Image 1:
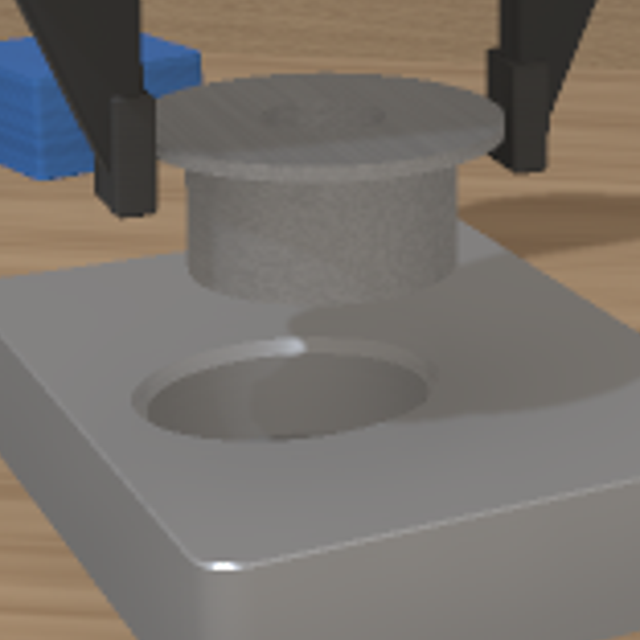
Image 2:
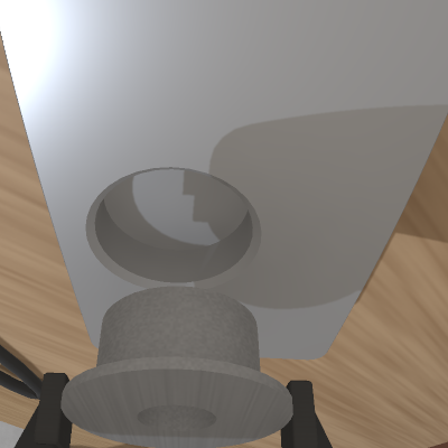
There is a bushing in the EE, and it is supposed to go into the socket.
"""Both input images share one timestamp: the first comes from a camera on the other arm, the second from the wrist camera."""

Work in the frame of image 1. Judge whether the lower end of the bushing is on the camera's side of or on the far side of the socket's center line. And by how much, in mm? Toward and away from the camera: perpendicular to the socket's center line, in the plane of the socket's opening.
8 mm to the camera's side
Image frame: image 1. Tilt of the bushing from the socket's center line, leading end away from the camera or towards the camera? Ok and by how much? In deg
1° away
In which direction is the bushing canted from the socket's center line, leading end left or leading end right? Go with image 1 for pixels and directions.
Left
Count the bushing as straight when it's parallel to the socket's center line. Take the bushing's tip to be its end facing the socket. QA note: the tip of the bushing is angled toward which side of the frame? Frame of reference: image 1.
Left
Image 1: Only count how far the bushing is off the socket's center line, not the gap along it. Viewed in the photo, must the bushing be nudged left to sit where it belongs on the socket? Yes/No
Yes
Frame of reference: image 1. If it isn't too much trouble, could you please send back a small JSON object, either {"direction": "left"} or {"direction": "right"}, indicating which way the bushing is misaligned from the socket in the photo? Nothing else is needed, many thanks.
{"direction": "right"}
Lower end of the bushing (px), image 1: [324, 262]
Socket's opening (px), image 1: [289, 386]
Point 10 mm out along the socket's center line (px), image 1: [286, 314]
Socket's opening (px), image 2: [172, 238]
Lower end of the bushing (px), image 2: [179, 332]
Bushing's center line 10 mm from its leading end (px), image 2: [178, 375]
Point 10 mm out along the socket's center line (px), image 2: [170, 271]
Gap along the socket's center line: 19 mm
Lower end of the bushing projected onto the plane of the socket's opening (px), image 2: [183, 265]
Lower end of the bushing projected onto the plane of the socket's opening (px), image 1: [330, 403]
